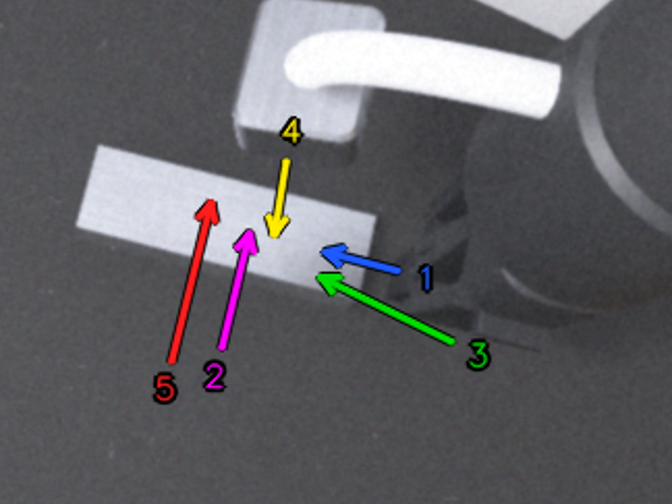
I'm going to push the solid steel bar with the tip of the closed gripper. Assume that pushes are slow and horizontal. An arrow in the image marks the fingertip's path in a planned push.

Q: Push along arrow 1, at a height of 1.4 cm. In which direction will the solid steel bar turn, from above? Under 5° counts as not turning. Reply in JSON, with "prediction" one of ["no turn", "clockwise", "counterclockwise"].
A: {"prediction": "no turn"}
